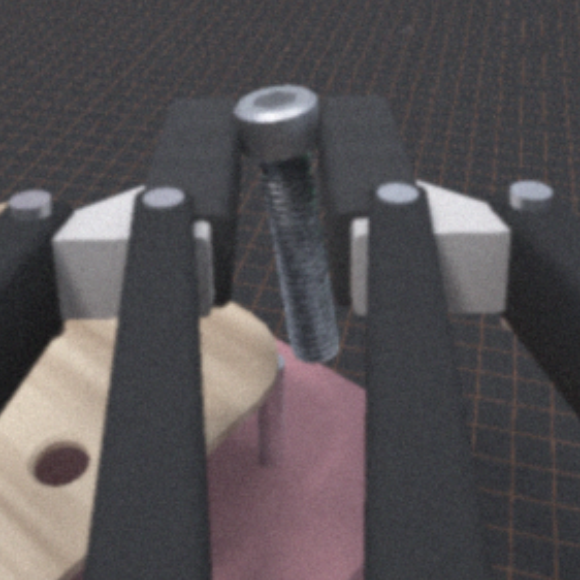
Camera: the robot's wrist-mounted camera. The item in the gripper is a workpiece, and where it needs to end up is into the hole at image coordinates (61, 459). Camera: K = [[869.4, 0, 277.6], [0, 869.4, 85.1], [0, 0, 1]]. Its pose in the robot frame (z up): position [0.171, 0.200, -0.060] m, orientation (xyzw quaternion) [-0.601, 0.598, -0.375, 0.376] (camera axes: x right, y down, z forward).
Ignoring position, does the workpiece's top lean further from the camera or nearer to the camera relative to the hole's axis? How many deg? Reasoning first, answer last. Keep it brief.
Leading end at (315, 349)
30 mm back along its center line: (289, 186)
If it were straight, that would be at (319, 195)
The difference has a component of 14.0 px further from the camera
At about 3.73 px/mm, that's 14.0 / 3.73 = 3.8 mm
Its top leans asin(3.8 / 30) = 7° that way, so its leading end points nearer to the camera
=> 7 degrees further
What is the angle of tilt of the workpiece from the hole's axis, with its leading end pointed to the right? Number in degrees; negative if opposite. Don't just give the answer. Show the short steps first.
Leading end at (315, 349)
30 mm back along its center line: (289, 186)
If it were straight, that would be at (319, 195)
The difference has a component of 26.9 px to the left
At about 6.57 px/mm, that's 26.9 / 6.57 = 4.1 mm
Its top leans asin(4.1 / 30) = 8° that way, so its leading end points to the right
=> 8
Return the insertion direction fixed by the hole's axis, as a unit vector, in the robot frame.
[0.00, 0.00, -1.00]
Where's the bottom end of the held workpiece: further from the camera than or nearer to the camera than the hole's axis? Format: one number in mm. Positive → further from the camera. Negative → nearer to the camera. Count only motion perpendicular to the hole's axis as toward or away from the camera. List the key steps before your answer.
Leading end at (315, 349), hole at (61, 459)
Gap along the axis ≈ 8.4 mm
Pushed straight in, it lands at (314, 387)
Its miss has a component of 45.6 px further from the camera
Scale that way ≈ 4.85 px/mm
Offset = 45.6 / 4.85 = 9.4 mm
=> 9.4
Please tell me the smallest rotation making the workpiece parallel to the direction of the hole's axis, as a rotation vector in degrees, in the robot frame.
[9, -6, 0]
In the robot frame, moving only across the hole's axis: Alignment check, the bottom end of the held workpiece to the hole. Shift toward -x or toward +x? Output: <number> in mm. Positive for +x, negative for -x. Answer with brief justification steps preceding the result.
Move to the right ≈ -41.0 mm, along [0.13, -0.99, 0.00]
Move further from the camera ≈ -9.4 mm, along [0.99, 0.13, 0.00]
x: -41.0 × 0.13 + -9.4 × 0.99 = -14.6 mm
=> -14.6
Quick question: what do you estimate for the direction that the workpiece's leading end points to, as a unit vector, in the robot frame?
[-0.11, -0.15, -0.98]
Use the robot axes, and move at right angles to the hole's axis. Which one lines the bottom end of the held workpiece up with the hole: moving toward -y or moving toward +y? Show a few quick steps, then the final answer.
Move to the right ≈ -41.0 mm, along [0.13, -0.99, 0.00]
Move further from the camera ≈ -9.4 mm, along [0.99, 0.13, 0.00]
y: -41.0 × -0.99 + -9.4 × 0.13 = 39.4 mm
=> +y
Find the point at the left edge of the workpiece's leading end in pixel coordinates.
(293, 354)
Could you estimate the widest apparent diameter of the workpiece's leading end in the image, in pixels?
47
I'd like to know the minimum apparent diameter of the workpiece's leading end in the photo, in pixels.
29
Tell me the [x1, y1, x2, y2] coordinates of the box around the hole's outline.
[32, 436, 90, 483]
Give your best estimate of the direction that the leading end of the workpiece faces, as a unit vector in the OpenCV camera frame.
[0.15, 0.93, 0.33]
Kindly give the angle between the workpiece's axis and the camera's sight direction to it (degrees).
53
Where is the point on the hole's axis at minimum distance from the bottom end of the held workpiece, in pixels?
(55, 419)
